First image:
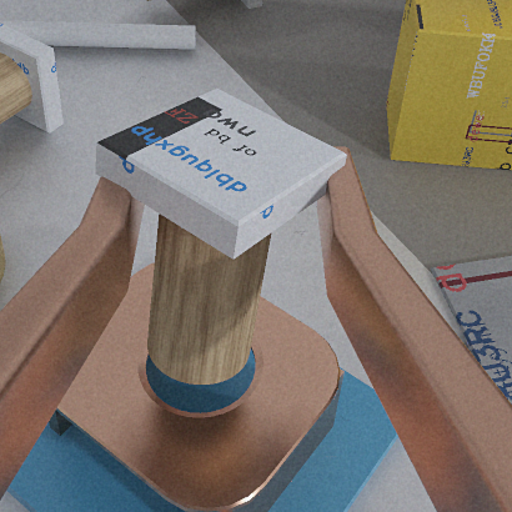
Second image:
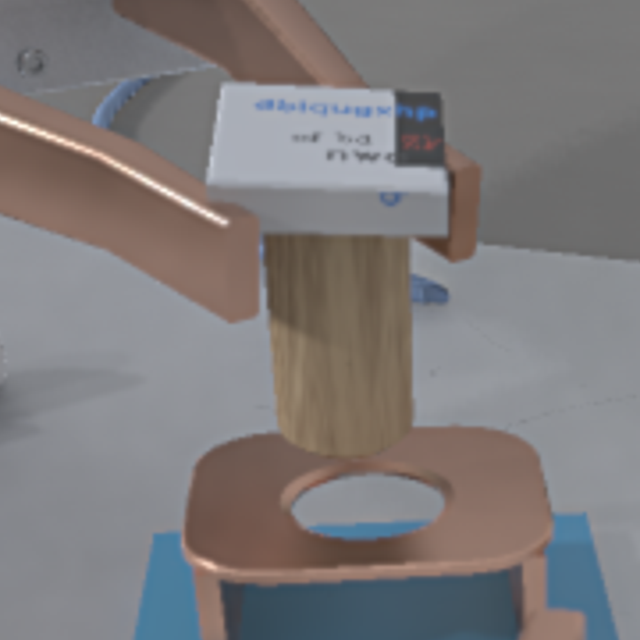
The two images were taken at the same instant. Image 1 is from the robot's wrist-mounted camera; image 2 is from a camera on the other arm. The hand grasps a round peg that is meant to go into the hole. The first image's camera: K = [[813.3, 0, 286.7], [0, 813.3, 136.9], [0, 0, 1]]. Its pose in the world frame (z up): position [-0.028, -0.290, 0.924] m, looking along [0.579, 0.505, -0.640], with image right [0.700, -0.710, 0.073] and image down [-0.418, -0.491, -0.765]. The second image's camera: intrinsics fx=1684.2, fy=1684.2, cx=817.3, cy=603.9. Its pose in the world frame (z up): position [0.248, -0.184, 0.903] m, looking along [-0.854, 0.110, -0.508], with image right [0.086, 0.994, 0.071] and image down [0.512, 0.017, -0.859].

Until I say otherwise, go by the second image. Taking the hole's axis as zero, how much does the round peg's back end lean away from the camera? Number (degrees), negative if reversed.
-10
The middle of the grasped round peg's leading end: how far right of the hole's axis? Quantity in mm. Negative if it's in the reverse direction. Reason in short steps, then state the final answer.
Tip at (346, 429), hole at (368, 497)
Gap along the axis ≈ 8.9 mm
Pushed straight in, it lands at (350, 486)
Its miss has a component of 16.8 px left
Scale that way ≈ 7.35 px/mm
Offset = 16.8 / 7.35 = 2.3 mm
=> -2.3
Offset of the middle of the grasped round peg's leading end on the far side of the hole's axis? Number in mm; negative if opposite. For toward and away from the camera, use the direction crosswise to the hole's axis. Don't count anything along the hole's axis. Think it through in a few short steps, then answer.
The second image: tip at (346, 429), hole at (368, 497)
The first image: tip at (198, 352), hole at (201, 361)
Let g be the gap along the axis, d the offset away from the second image's camera, and s the offset to the right in the second image
s ≈ -2.3 mm
In the second image it looks 9.6 mm out along the axis: 0.89 g + 0.46 d = 9.6
In the first image it looks 1.4 mm out along the axis: 0.57 g - 0.64 d + 0.52 s = 1.4
Solving: g = 8.8 mm, d = 3.8 mm
=> +3.8
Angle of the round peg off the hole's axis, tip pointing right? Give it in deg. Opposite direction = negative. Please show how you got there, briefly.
Tip at (346, 429)
30 mm back along its center line: (336, 235)
If it were straight, that would be at (330, 219)
The difference has a component of 5.2 px right
At about 8.06 px/mm, that's 5.2 / 8.06 = 0.6 mm
Its back end leans asin(0.6 / 30) = 1° that way, so its tip points left
=> -1
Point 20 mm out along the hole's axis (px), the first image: (201, 293)
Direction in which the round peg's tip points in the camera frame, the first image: [-0.15, 0.85, 0.51]
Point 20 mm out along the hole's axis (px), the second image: (358, 365)
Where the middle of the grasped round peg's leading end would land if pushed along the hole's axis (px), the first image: (197, 381)
